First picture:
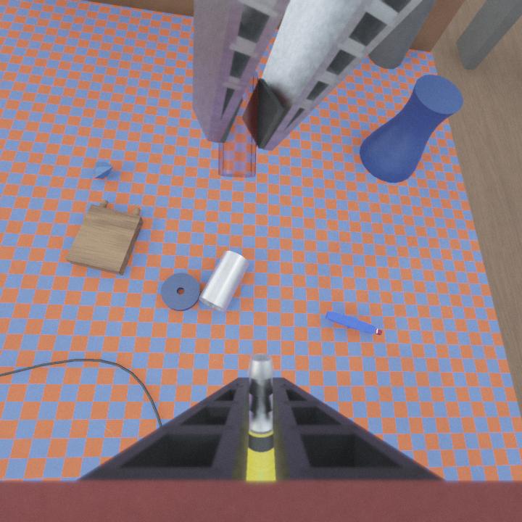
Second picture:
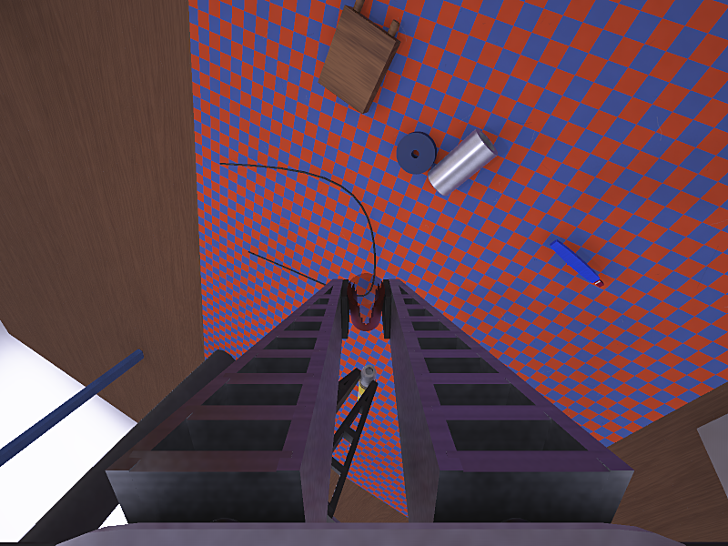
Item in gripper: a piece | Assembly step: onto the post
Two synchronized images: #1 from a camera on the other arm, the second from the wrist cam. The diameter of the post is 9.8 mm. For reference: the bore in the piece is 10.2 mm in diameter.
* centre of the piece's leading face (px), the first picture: [237, 176]
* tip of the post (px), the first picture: [261, 357]
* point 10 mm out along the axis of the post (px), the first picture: [261, 330]
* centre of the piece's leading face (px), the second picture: [365, 316]
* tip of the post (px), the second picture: [369, 370]
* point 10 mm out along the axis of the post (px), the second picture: [369, 367]
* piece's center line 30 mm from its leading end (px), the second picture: [365, 293]
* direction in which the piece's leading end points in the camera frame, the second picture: [0.00, 0.40, 0.92]
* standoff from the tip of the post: 65 mm
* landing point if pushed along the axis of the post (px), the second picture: [362, 356]
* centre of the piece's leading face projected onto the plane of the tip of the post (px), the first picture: [238, 352]
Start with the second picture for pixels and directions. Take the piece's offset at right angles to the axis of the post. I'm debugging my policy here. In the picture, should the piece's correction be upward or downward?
Downward
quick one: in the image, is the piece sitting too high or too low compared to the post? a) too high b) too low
a
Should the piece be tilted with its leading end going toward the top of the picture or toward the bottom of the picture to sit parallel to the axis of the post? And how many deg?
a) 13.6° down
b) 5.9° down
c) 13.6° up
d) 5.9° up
b
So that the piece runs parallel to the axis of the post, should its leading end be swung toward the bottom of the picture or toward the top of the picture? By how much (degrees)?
down, 5.9°
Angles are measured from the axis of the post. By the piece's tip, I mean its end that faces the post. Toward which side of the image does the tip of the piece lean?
Right
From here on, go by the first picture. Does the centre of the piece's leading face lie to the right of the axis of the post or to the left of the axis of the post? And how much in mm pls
left, 8 mm
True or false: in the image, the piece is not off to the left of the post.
False
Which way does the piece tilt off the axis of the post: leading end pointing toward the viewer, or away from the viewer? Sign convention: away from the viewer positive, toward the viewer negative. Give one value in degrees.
6.0
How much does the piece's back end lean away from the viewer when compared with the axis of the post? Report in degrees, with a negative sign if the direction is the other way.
-6.0
